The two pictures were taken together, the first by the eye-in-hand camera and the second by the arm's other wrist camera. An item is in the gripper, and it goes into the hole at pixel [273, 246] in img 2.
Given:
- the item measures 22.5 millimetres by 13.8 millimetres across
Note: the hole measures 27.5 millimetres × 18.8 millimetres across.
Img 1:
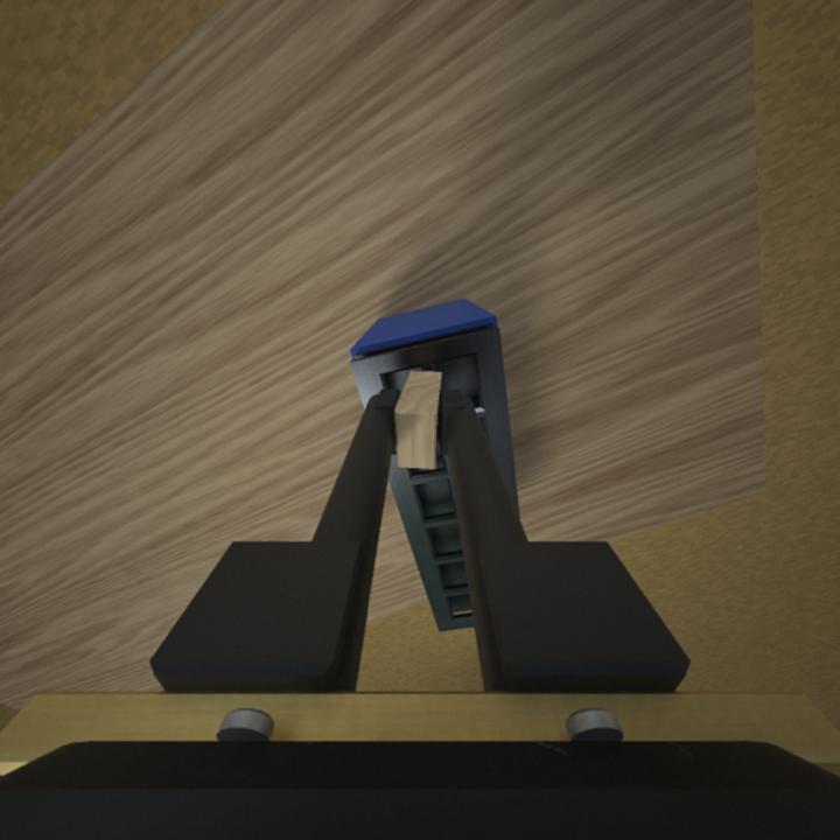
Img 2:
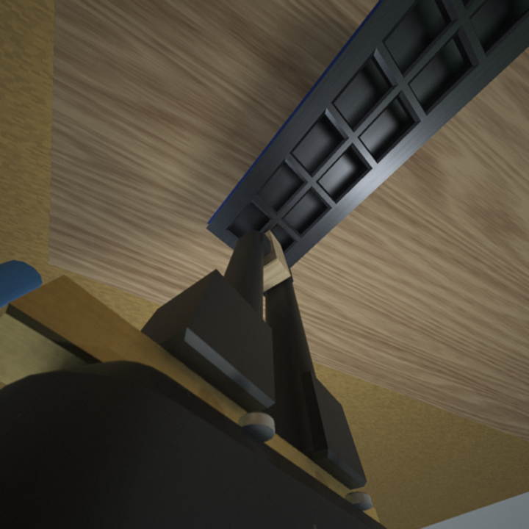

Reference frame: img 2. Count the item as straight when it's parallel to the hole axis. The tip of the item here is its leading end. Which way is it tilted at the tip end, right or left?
left
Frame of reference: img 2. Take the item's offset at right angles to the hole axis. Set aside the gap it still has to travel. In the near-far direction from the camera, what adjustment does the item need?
Move it farther from the camera.
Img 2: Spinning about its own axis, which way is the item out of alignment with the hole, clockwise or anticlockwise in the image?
It's out clockwise.
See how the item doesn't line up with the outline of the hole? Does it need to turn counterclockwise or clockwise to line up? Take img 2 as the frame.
counterclockwise
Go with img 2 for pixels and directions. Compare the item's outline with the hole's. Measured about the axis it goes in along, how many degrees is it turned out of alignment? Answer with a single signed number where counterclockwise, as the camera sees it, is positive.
-12.7 degrees
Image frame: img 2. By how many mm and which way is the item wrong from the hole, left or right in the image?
8.9 mm left
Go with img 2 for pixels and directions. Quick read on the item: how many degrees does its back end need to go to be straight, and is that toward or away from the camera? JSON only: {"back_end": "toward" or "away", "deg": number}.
{"back_end": "toward", "deg": 4.4}
